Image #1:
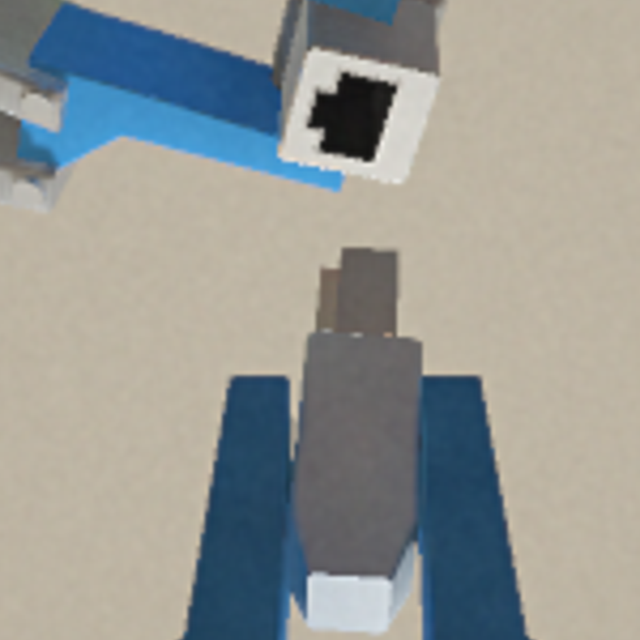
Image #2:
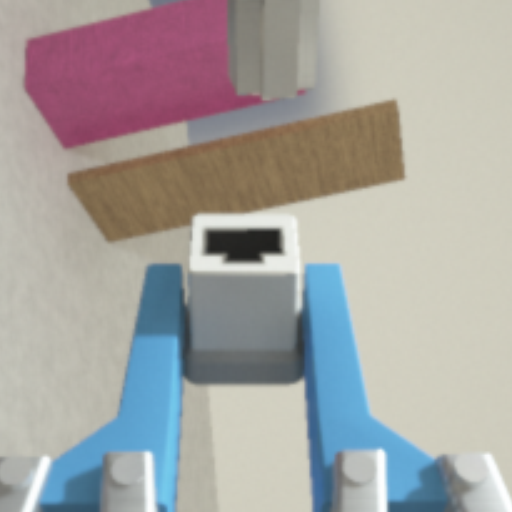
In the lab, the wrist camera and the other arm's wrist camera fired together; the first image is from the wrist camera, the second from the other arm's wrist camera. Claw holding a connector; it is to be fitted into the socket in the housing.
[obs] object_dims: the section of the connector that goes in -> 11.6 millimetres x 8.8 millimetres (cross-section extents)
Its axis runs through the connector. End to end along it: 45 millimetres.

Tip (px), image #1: (367, 285)
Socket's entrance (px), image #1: (357, 118)
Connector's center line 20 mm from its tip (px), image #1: (360, 410)
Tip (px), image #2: (271, 82)
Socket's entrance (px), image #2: (243, 241)
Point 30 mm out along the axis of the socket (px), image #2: (242, 65)
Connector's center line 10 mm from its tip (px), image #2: (272, 16)
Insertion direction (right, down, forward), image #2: [-0.01, 0.80, 0.60]
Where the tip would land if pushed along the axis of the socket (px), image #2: (268, 233)
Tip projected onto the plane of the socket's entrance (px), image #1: (366, 148)
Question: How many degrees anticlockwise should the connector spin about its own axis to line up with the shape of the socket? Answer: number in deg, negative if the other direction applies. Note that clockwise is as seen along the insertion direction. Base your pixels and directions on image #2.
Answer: -12
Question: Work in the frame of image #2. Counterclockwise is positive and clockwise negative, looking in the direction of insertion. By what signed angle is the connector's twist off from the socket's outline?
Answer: +12°
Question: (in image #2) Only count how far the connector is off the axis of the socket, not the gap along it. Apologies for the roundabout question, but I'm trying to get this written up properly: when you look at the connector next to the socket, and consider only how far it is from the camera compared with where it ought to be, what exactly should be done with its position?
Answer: Move it closer to the camera
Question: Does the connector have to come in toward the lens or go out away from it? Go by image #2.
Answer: in
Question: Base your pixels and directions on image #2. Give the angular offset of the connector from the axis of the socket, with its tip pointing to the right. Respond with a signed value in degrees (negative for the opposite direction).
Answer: 0
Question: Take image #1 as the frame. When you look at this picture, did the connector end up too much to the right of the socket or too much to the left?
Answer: right
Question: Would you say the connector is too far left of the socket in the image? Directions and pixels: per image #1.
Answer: No
